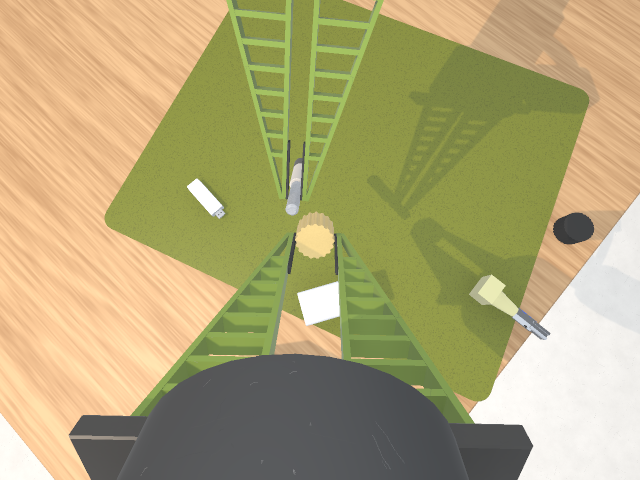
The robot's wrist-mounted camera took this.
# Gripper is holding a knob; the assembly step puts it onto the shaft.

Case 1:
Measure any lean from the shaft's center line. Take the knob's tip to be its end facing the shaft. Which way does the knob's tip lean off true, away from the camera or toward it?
Away
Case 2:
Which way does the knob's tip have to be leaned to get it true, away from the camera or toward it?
Toward
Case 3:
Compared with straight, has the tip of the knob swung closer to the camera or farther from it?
farther
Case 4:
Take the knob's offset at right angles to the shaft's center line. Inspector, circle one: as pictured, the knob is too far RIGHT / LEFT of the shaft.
Right
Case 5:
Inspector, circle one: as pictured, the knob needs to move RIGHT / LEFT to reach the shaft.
Left
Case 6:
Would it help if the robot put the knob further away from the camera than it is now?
No
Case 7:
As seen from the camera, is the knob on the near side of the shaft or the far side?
far
